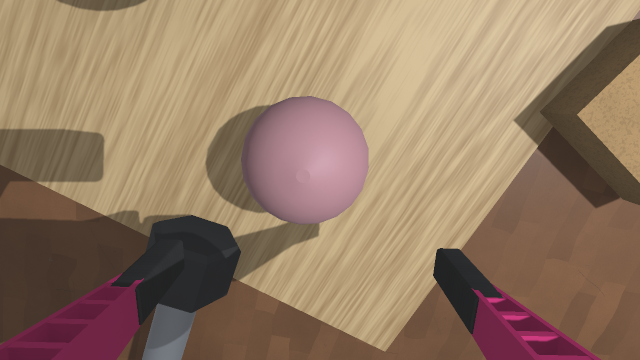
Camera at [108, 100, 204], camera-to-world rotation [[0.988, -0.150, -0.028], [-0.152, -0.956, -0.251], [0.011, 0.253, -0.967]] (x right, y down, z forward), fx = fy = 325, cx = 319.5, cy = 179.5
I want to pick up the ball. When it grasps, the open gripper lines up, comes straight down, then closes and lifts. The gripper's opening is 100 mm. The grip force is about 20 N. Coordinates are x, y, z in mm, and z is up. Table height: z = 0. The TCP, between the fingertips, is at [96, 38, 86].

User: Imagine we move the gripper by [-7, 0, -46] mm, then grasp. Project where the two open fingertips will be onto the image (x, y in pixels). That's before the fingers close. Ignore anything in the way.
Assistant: [205, 215] and [391, 221]

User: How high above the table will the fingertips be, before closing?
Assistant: 39 mm

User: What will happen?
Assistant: It slips out as the fingers close.
